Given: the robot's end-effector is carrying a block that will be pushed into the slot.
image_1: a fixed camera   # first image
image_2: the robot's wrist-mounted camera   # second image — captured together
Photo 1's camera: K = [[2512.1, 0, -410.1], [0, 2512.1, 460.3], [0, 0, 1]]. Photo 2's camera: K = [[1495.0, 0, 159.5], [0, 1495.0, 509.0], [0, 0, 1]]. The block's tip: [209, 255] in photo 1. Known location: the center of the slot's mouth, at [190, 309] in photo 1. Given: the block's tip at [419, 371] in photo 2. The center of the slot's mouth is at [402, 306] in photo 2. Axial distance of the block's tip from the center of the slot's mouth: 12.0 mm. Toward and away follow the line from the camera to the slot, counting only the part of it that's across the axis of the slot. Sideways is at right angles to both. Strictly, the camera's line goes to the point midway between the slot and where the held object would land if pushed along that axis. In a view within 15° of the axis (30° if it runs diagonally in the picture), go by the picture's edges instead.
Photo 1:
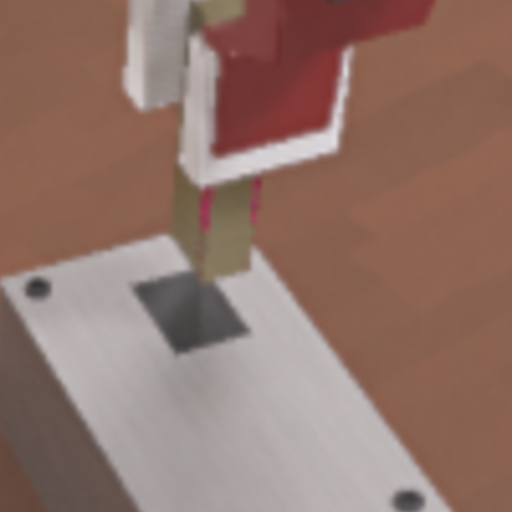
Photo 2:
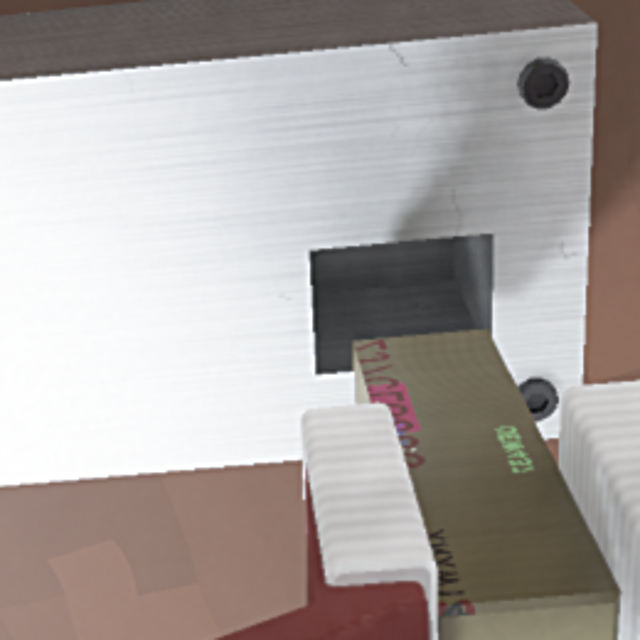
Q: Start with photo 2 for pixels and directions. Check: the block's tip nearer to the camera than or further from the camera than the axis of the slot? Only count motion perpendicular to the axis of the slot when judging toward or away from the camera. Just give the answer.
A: further
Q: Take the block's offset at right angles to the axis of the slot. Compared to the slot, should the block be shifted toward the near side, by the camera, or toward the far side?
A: Toward the near side, 2.8 mm.
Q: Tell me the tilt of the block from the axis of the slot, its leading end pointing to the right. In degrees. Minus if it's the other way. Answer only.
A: -0.4
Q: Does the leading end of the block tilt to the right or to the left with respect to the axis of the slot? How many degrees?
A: 0.4° left
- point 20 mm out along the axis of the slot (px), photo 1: [198, 227]
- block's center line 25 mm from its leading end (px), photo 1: [220, 147]
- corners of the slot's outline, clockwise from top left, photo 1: [128, 285], [204, 265], [253, 334], [175, 355]
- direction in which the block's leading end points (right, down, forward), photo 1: [0.10, 0.70, 0.71]
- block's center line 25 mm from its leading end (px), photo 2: [461, 481]
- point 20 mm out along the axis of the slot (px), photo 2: [428, 377]
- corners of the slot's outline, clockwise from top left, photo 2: [308, 250], [493, 233], [492, 360], [315, 375]
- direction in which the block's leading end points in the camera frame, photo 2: [0.00, -0.49, 0.87]
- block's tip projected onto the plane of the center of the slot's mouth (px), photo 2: [404, 329]
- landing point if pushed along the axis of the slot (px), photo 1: [204, 304]
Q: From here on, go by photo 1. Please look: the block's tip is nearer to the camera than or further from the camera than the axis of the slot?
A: further
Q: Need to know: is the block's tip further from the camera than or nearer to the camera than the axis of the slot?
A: further
